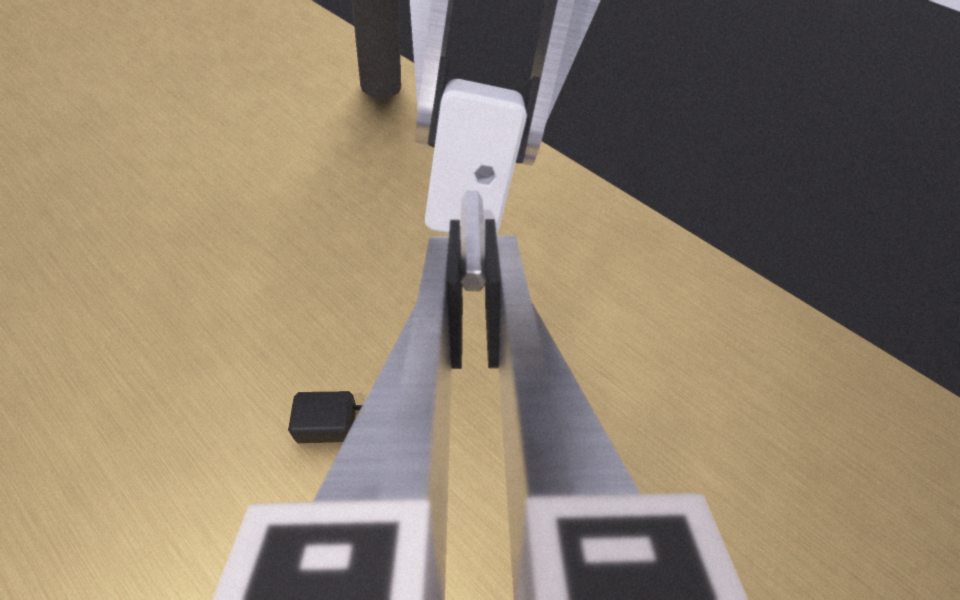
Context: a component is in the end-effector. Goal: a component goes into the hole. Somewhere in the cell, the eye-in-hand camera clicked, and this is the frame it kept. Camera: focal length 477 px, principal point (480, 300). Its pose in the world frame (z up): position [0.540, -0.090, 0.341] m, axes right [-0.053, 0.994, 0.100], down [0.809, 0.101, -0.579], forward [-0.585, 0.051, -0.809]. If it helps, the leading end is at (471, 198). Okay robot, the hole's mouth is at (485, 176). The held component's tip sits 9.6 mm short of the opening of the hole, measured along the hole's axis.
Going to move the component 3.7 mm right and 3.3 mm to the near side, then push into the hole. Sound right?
Not yet. Tilt the component's rear end 2 degrees left, pivoting on its leading end. Roll it 9 degrees clockwise, as seen from its rear end. Then make that move, and push it straight in.

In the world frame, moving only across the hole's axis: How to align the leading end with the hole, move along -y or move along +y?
+y

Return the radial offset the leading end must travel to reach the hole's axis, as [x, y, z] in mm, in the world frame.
[-1.1, 3.4, 3.3]

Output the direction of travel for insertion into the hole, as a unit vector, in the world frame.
[-0.95, 0.00, -0.31]

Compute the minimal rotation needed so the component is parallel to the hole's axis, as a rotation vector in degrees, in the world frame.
[1, 0, -2]
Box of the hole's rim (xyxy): [474, 166, 495, 185]
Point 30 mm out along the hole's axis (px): (484, 220)
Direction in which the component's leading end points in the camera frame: [-0.02, -0.60, 0.80]
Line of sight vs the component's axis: 25 degrees
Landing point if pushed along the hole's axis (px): (472, 185)
